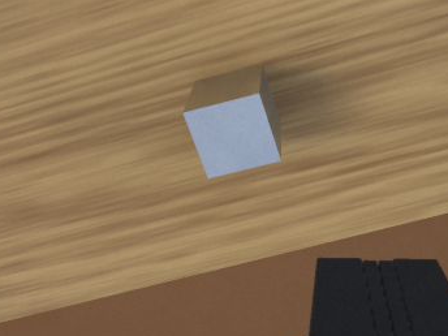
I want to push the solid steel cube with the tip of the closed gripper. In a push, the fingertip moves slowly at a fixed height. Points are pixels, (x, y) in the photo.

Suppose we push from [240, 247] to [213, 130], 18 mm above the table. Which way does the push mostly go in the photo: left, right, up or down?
up

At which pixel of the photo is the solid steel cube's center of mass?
[236, 119]

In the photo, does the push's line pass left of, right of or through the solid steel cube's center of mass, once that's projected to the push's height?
Left of it

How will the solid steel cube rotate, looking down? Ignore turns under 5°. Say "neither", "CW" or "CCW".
CW
